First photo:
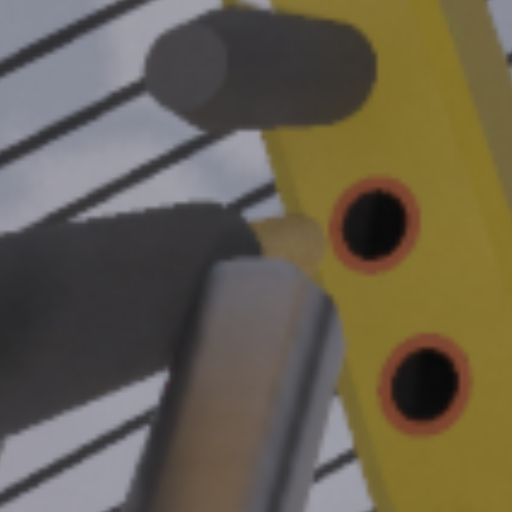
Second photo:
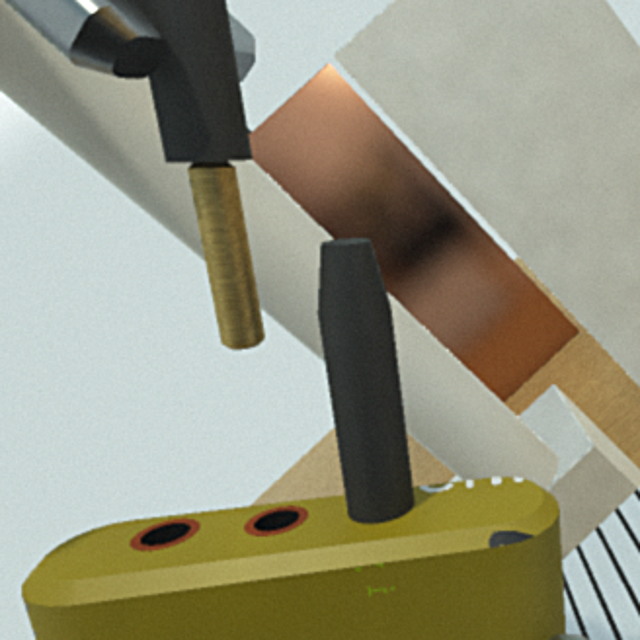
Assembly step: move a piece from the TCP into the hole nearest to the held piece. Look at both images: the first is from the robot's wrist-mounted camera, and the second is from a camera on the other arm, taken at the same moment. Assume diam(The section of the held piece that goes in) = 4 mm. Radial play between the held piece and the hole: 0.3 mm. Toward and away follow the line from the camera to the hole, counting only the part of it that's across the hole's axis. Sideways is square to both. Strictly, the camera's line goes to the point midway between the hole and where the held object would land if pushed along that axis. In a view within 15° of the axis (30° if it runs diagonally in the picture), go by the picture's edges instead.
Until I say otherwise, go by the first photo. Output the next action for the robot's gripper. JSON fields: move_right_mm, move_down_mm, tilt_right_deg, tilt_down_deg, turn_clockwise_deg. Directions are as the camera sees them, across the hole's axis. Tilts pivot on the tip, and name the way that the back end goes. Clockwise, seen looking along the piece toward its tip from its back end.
{"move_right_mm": 0.0, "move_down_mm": 0.0, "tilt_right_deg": 0, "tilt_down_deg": 0, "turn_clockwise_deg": 0}
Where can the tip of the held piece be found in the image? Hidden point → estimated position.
[294, 248]
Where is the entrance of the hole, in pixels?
[374, 224]
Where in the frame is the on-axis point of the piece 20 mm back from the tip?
[177, 282]
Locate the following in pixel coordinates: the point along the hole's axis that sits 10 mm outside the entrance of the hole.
[337, 235]
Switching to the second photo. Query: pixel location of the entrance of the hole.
[276, 520]
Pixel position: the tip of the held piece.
[244, 345]
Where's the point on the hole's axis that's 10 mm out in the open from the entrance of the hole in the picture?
[261, 435]
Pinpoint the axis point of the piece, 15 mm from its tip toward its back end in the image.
[216, 194]
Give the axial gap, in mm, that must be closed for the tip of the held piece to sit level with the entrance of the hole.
19.8 mm
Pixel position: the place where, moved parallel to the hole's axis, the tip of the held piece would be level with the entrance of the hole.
[277, 520]
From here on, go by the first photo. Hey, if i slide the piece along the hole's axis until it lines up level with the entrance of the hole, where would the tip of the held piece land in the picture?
[374, 224]
